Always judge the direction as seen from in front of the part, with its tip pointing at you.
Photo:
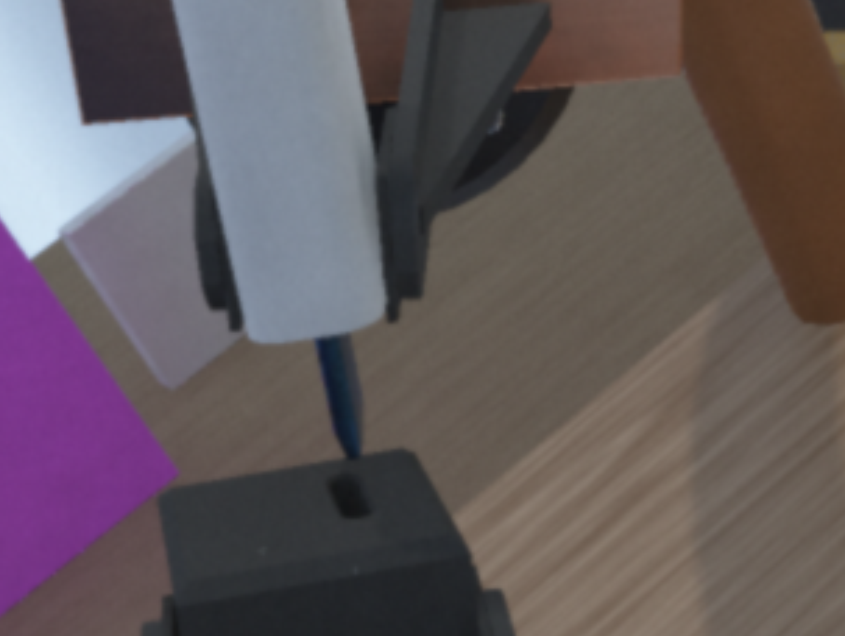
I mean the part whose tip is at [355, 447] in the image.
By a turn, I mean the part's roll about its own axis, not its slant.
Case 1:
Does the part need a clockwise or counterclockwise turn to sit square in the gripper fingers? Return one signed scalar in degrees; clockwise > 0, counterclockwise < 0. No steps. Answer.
0.0
